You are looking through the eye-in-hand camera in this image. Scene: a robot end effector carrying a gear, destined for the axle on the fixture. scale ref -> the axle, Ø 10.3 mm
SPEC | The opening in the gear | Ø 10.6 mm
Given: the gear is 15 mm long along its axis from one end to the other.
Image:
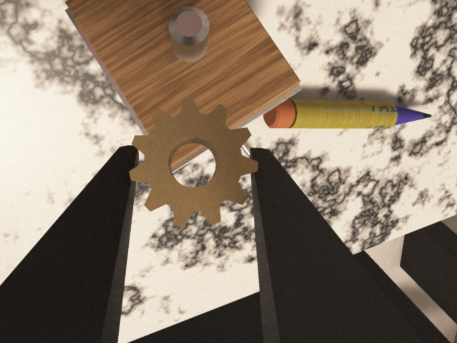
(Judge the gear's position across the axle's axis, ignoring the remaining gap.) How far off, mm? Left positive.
-1.1 mm
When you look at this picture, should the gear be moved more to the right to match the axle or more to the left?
left
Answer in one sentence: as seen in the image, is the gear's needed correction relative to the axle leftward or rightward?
Its needed correction is leftward.
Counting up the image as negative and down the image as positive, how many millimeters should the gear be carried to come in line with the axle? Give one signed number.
-35.3 mm
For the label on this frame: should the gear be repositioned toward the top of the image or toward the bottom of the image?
Top
